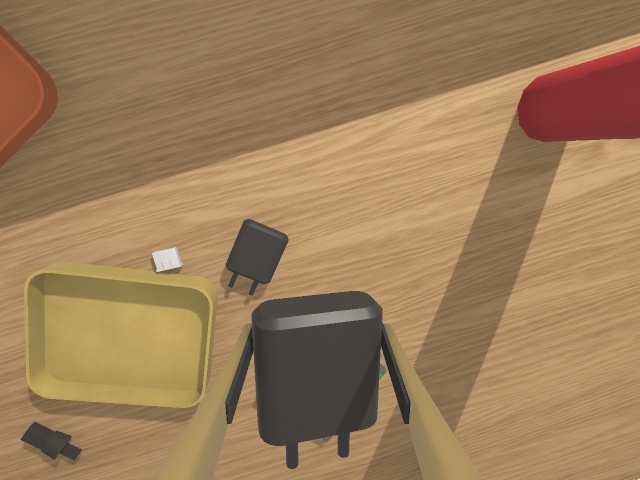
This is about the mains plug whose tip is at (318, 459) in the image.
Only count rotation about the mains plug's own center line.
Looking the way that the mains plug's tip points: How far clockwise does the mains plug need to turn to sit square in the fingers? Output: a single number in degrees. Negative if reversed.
+14
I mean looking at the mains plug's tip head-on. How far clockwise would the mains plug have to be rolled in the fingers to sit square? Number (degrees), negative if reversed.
-14
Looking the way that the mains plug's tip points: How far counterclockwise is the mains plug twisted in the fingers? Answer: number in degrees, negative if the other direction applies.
+14
